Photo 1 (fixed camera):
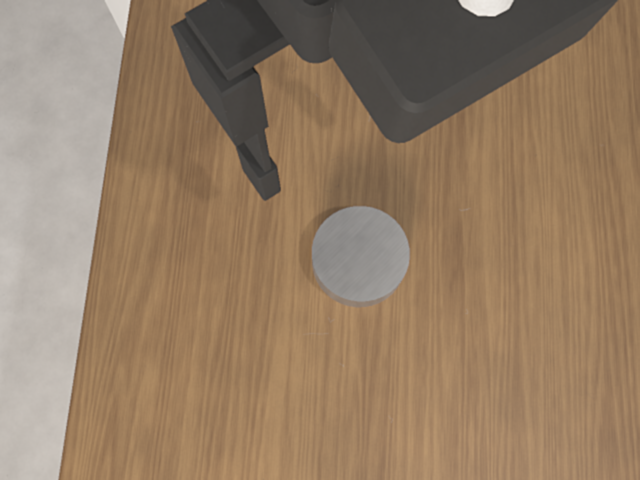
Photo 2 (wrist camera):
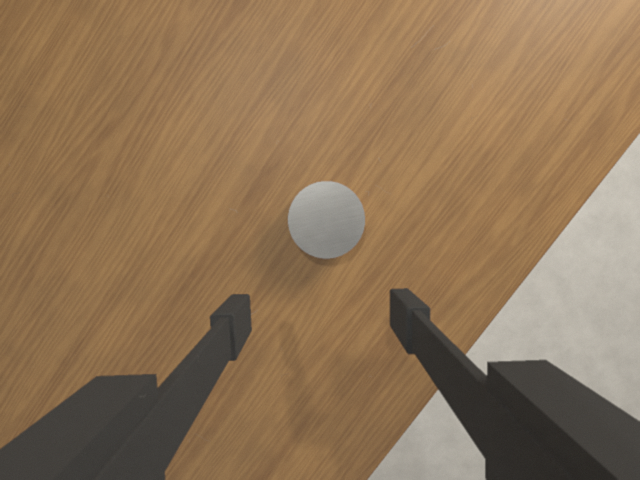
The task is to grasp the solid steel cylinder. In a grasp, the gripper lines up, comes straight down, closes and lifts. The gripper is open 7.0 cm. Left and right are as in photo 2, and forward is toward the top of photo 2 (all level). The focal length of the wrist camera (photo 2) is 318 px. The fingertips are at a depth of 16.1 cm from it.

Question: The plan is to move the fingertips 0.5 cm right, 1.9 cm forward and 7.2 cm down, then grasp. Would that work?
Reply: No
